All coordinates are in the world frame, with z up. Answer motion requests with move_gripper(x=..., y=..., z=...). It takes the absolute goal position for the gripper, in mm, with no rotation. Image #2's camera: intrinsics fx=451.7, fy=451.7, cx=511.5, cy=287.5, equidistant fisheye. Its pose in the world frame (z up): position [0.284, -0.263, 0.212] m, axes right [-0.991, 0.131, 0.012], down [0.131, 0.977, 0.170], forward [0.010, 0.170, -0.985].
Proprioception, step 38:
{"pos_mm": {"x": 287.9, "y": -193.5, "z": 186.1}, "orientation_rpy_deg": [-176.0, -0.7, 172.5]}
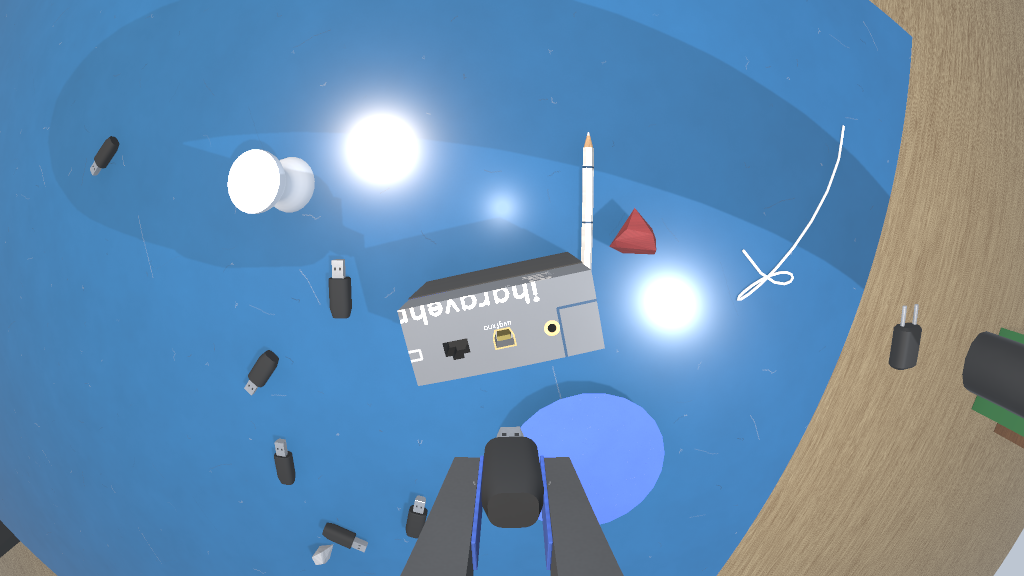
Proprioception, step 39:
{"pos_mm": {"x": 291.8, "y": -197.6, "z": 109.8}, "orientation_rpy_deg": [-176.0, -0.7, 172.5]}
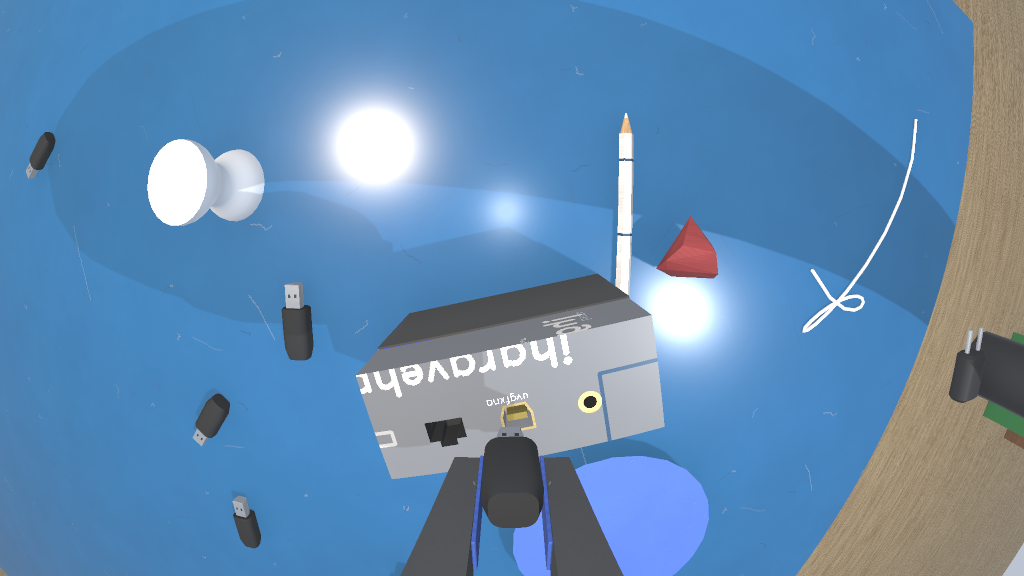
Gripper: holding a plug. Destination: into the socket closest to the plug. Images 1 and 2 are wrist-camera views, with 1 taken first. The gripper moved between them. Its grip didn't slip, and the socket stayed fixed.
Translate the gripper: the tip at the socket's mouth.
move_gripper(x=289.2, y=-200.5, z=102.7)
